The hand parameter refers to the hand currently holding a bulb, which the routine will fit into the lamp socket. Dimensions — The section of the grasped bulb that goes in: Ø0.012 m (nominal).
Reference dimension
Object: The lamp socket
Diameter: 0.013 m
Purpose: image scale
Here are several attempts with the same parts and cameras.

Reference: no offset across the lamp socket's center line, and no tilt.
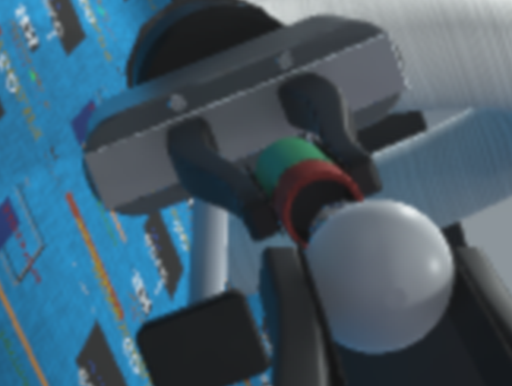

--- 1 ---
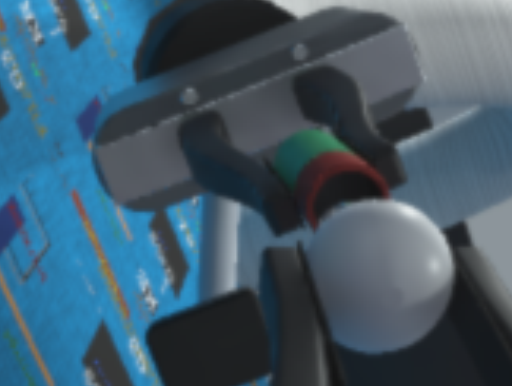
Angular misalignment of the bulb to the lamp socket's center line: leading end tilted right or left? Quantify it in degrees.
2° right

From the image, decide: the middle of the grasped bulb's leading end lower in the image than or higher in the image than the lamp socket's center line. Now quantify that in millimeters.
3 mm lower

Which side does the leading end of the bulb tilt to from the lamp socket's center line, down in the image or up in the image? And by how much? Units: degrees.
0°
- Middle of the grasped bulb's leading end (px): (348,235)
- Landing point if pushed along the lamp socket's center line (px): (337,222)
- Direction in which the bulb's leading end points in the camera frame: [0.06, -0.02, 1.00]

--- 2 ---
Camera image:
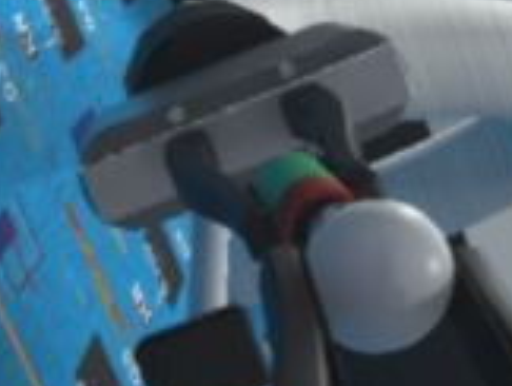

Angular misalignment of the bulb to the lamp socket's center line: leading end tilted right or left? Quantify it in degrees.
0°

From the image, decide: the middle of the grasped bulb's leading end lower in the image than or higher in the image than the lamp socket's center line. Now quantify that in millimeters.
1 mm higher

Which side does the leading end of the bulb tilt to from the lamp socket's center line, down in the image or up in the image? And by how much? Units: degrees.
0°
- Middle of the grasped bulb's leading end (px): (342,235)
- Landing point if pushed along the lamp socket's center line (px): (334,225)
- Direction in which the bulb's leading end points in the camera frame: [0.02, -0.02, 1.00]

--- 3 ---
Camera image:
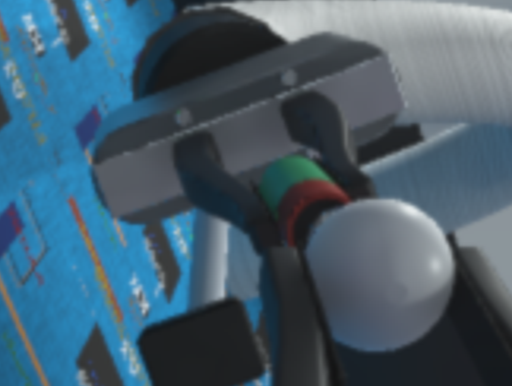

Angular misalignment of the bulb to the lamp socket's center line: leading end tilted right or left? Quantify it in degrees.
0°

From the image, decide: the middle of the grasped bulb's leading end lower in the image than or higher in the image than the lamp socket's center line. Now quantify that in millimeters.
5 mm higher

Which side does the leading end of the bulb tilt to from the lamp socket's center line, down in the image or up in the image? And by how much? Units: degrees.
3° down
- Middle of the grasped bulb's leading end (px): (341,240)
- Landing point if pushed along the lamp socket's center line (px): (312,205)
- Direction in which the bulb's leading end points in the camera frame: [0.01, 0.02, 1.00]

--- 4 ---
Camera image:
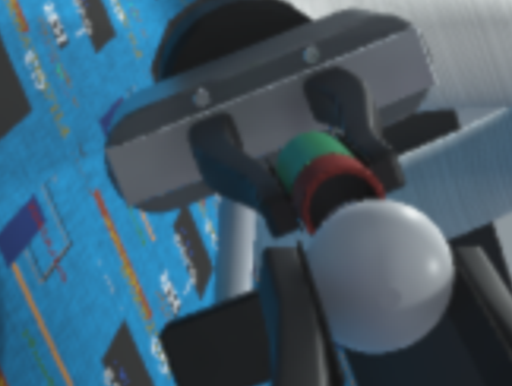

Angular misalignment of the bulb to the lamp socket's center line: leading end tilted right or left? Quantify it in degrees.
2° right

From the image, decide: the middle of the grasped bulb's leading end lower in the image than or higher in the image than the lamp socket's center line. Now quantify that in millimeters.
2 mm lower

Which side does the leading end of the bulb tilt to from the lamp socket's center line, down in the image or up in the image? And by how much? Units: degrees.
0°
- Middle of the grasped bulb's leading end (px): (353,234)
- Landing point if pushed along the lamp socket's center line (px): (343,221)
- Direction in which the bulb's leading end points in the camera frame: [0.09, -0.03, 1.00]

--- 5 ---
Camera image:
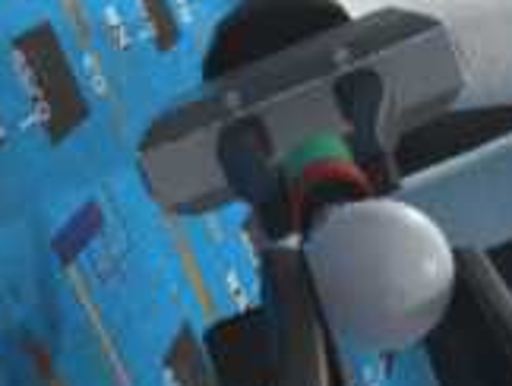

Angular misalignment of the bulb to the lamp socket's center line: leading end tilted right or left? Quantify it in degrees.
7° left

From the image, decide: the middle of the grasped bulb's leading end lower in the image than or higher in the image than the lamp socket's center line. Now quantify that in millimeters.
1 mm lower

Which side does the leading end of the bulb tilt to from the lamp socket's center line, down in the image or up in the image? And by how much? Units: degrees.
0°
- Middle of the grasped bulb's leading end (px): (342,234)
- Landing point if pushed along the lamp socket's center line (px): (337,220)
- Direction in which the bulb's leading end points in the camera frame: [0.02, -0.03, 1.00]

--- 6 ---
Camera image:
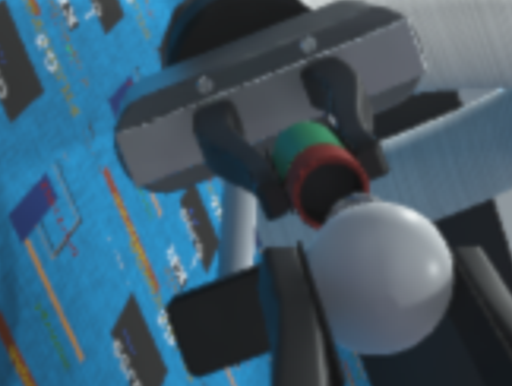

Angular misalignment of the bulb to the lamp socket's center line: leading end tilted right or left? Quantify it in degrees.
4° right

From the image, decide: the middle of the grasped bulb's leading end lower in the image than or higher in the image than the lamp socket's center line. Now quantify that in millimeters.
1 mm higher

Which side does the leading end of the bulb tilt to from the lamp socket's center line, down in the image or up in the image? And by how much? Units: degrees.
2° up
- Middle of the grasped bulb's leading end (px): (359,226)
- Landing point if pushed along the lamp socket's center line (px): (332,187)
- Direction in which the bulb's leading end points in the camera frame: [0.13, -0.10, 0.99]
